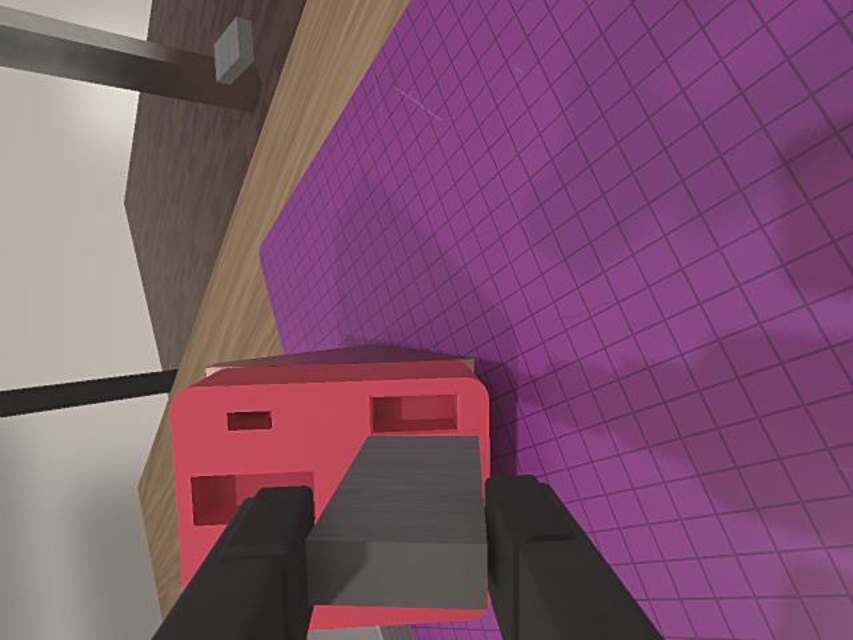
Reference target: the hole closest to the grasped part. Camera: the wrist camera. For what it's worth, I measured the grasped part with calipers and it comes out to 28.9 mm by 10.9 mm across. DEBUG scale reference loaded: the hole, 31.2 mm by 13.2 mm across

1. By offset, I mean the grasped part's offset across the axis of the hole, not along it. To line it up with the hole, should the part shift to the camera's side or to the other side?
the other side
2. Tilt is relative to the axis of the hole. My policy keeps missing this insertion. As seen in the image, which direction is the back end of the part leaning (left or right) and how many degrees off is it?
Left, 8 degrees
